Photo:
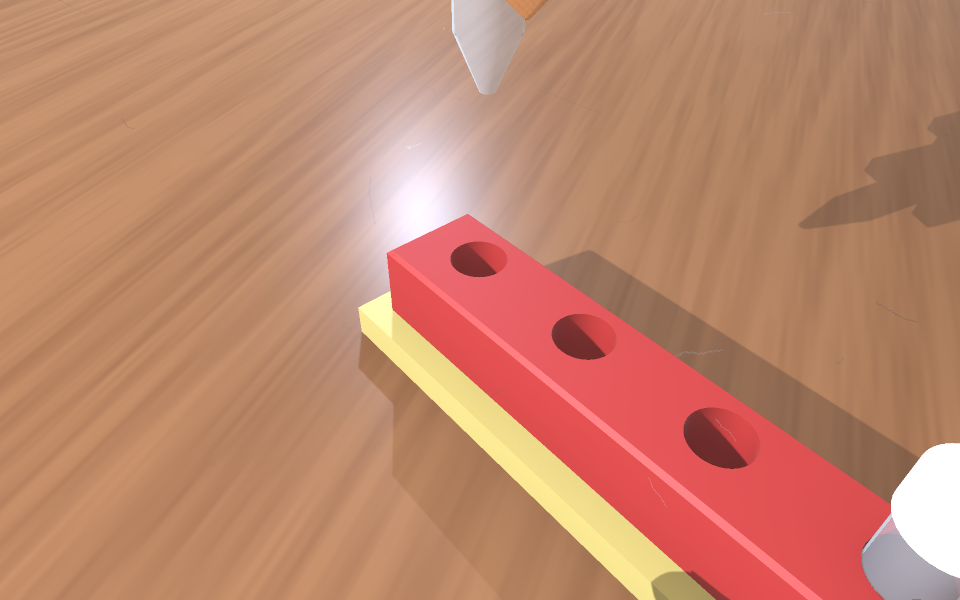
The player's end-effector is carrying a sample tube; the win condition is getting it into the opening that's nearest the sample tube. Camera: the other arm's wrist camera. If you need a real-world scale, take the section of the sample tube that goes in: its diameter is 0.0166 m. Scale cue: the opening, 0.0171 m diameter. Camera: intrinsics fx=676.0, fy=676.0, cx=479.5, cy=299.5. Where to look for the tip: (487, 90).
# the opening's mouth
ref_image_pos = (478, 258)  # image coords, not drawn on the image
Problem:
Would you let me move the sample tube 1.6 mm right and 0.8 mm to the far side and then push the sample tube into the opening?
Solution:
No. That move goes the wrong way. Shift the sample tube 1.6 mm left and 0.8 mm to the far side. Then push it straight in.
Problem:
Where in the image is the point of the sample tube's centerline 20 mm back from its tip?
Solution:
(488, 6)
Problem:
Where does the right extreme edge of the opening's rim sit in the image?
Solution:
(507, 259)
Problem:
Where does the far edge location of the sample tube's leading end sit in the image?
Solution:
(487, 86)
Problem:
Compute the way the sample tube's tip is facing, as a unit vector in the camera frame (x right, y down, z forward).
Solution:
[0.00, 0.73, 0.69]
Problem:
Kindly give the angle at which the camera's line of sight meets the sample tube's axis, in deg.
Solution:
64 degrees
